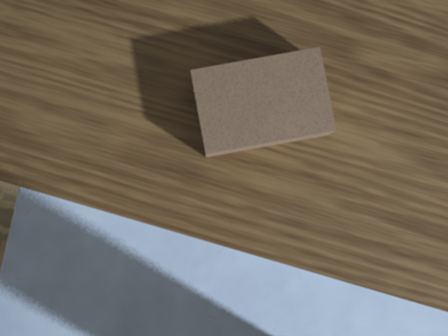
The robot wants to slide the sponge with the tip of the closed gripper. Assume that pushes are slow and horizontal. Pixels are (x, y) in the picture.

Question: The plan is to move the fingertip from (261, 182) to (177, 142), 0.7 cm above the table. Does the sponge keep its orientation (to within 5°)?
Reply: No
